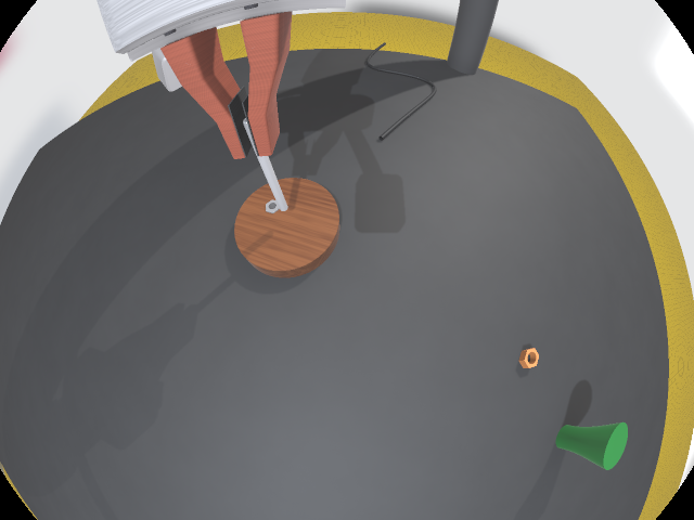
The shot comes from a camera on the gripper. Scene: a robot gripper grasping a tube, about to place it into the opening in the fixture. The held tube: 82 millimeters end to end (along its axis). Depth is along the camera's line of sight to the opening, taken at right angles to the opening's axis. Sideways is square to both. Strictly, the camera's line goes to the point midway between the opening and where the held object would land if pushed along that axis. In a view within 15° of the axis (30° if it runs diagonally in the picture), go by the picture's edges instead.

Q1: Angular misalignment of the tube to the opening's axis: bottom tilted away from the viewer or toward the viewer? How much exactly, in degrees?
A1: 1° toward
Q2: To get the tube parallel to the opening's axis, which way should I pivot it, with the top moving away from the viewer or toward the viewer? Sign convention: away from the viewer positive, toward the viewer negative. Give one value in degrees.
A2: -1
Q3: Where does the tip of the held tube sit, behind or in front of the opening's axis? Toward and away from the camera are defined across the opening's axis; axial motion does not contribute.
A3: in front
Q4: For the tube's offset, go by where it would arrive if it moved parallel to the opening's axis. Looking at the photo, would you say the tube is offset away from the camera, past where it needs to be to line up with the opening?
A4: No
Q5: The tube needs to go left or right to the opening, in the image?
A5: Left
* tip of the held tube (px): (283, 207)
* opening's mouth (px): (272, 205)
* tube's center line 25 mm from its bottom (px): (275, 187)
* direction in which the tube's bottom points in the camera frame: [0.03, 0.38, 0.92]
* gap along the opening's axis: 15.7 mm
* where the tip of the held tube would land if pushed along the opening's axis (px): (288, 218)
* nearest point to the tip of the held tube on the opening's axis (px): (267, 194)
